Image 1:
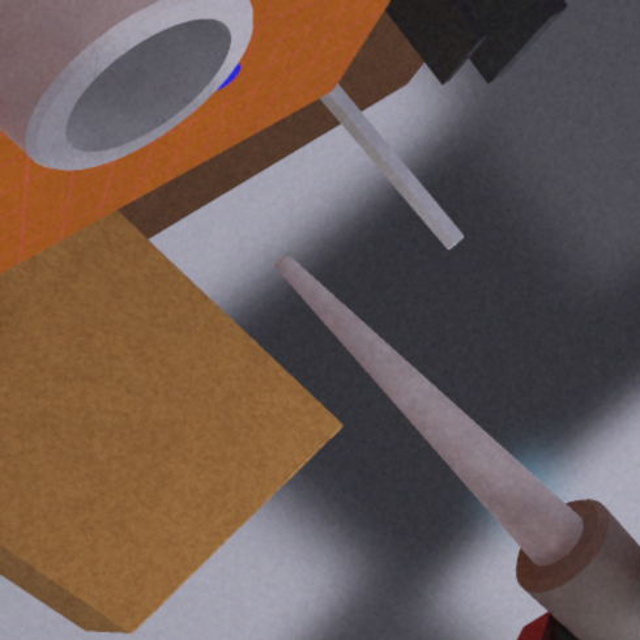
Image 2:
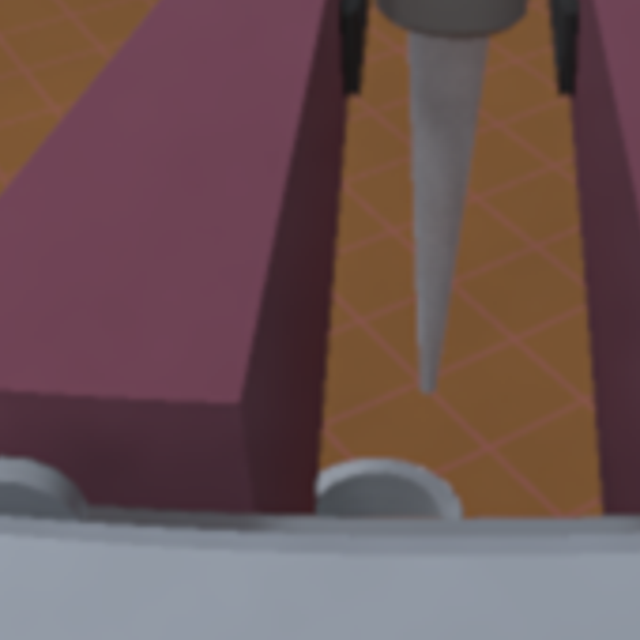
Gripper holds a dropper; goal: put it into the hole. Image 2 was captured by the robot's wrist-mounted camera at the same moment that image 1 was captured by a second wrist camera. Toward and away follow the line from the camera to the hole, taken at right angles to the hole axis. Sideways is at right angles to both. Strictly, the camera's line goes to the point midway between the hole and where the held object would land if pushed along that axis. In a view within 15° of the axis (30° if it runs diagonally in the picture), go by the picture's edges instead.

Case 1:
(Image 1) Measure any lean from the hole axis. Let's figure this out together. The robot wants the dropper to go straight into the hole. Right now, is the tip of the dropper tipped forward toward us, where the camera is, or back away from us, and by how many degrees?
Forward toward us, 8.6 degrees.
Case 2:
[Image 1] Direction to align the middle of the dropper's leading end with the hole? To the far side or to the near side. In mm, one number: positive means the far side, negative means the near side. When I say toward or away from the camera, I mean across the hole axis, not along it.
-9.1
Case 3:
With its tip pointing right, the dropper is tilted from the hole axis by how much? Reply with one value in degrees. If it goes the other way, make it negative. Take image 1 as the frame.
-0.4
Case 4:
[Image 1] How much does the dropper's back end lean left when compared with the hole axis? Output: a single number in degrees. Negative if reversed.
-0.4
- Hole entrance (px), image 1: [153, 88]
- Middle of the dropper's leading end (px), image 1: [281, 259]
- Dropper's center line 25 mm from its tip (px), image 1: [459, 440]
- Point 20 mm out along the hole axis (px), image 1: [355, 301]
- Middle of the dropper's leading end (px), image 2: [428, 389]
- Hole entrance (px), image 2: [374, 517]
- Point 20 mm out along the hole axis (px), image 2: [368, 386]
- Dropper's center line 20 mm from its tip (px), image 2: [437, 229]
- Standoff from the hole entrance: 13.0 mm
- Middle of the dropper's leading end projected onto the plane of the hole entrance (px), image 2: [429, 471]
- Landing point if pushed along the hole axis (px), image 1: [160, 136]
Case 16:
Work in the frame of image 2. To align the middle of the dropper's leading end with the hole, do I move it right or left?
Left
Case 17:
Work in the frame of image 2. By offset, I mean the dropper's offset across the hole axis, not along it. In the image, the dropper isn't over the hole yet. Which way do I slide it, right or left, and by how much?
Left, 6.2 mm
